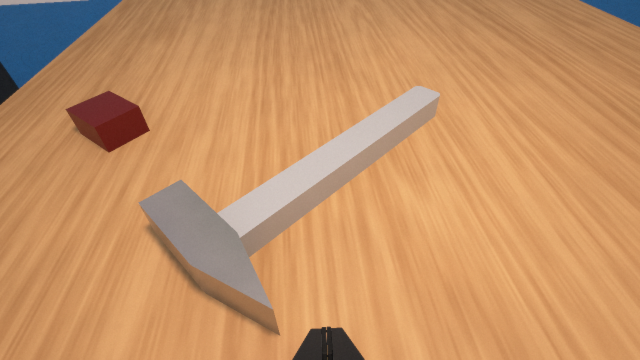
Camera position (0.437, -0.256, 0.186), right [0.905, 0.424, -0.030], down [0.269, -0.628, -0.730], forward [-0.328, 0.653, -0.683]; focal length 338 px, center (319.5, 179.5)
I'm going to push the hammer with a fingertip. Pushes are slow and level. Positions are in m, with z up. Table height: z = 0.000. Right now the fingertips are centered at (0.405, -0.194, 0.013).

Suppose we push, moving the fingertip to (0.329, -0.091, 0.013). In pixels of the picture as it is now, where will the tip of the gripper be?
(292, 171)

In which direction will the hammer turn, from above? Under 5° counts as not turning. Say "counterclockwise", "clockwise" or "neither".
counterclockwise

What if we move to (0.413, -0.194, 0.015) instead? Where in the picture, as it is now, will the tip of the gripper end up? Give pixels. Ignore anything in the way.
(341, 342)

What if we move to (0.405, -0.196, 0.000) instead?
(325, 350)

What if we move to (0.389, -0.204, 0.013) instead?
(288, 343)

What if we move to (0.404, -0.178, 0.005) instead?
(336, 316)
